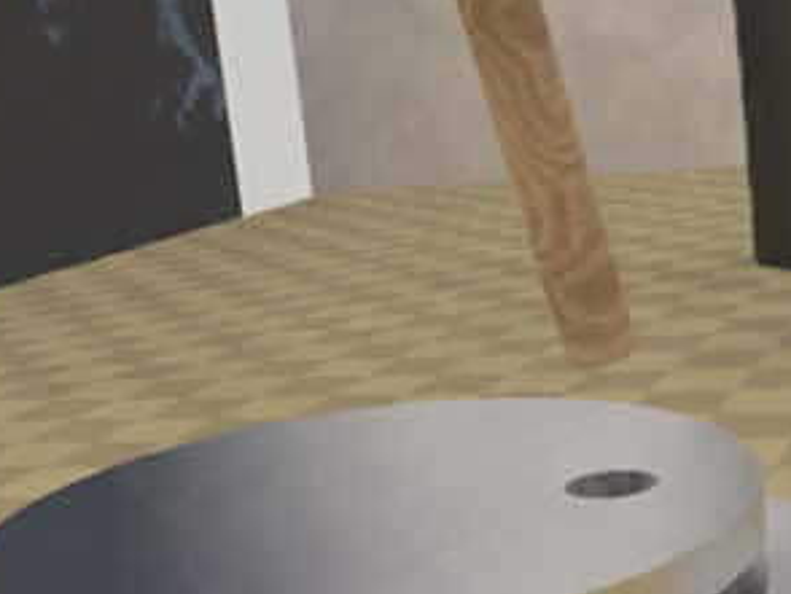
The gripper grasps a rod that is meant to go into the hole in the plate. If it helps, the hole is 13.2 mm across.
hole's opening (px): [611, 484]
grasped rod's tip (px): [601, 352]
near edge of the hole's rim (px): [612, 498]
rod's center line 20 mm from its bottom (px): [561, 215]
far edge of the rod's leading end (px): [599, 337]
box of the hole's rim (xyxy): [564, 470, 658, 498]
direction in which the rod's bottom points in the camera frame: [0.27, 0.87, 0.41]
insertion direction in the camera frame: [0.09, 0.97, 0.24]
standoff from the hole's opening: 19.1 mm
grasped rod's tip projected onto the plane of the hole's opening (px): [614, 487]
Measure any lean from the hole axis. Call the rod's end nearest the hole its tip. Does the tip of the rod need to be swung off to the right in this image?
No.
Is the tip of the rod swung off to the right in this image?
Yes.
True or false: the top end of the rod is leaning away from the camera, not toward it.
False
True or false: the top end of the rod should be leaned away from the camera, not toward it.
True
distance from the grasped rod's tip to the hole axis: 1.8 mm
